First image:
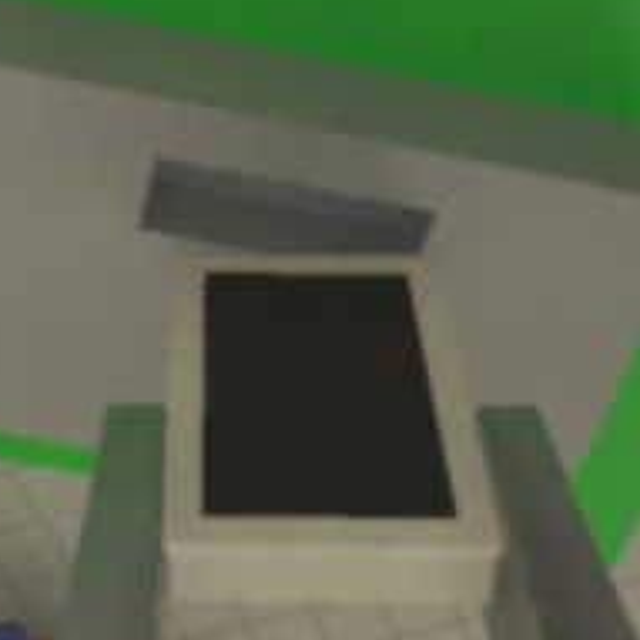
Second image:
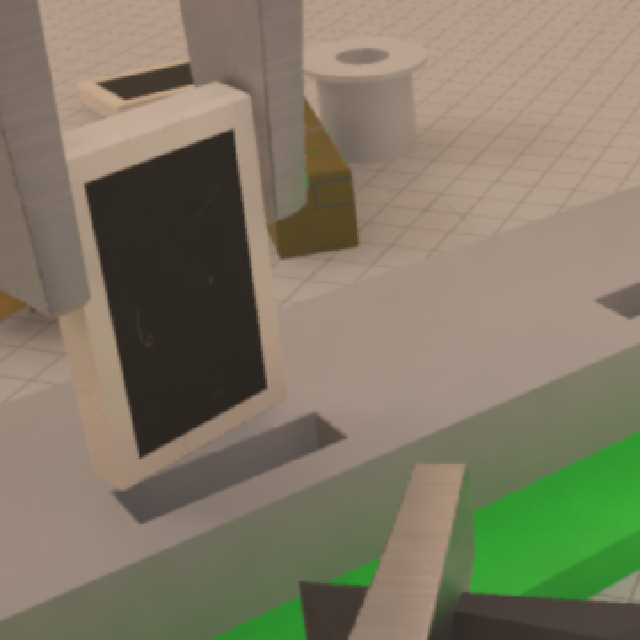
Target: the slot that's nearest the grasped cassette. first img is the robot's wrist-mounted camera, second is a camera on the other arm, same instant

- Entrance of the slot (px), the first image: [286, 222]
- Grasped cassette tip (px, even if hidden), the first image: [302, 277]
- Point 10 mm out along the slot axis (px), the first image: [288, 264]
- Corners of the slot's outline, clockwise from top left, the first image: [156, 158], [436, 213], [410, 283], [139, 230]
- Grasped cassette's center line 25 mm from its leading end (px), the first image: [312, 387]
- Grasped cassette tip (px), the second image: [195, 438]
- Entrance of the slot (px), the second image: [233, 463]
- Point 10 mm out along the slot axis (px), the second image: [224, 414]
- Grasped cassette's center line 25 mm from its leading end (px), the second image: [173, 311]
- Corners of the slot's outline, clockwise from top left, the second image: [111, 491], [314, 410], [347, 437], [140, 523]
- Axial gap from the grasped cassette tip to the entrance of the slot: 4 mm
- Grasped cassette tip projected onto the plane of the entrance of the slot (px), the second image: [198, 457]
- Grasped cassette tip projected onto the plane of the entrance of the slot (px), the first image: [301, 261]
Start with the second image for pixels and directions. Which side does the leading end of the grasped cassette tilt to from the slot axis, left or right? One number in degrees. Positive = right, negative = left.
-1.1
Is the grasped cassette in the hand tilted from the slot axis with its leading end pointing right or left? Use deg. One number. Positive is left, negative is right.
1.1
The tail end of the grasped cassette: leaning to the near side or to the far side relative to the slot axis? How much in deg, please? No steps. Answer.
3.1° to the near side
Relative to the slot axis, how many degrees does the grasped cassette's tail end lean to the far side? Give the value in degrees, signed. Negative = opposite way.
-3.1
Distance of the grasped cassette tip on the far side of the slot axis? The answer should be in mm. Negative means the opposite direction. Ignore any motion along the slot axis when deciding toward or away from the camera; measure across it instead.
4
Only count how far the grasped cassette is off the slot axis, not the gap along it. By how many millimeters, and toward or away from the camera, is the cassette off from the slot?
4 mm away from the camera.
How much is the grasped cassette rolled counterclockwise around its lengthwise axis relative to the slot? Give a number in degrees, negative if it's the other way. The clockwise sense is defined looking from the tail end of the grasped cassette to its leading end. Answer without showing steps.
12.4
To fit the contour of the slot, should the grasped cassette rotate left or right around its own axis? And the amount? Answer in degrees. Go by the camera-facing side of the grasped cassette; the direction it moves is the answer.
12.4° left
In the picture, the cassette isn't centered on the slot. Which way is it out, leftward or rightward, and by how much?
Leftward, 5 mm
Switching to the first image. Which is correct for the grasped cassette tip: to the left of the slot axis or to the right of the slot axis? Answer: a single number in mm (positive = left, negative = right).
-2
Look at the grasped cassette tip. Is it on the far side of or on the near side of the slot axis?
Far side
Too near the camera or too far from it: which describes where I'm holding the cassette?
Too far from it.
